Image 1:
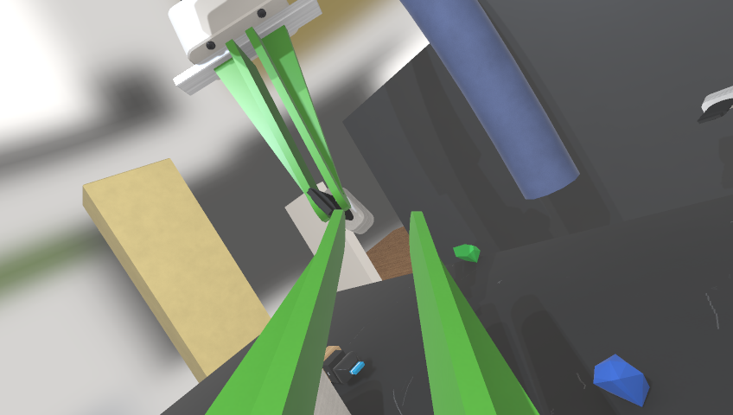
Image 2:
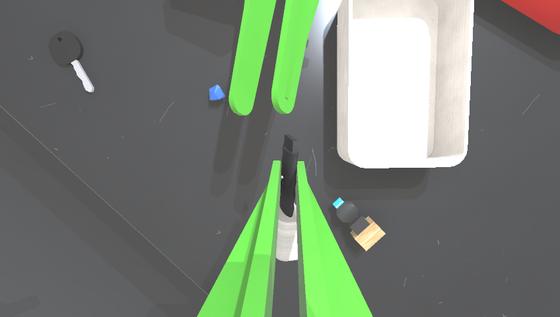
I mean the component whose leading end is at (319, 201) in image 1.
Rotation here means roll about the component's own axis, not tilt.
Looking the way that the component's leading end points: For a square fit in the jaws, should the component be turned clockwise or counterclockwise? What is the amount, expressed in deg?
17° counterclockwise
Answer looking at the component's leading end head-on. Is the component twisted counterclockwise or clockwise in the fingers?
counterclockwise
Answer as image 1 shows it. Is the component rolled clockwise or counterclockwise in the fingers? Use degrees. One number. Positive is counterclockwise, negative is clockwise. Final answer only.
17
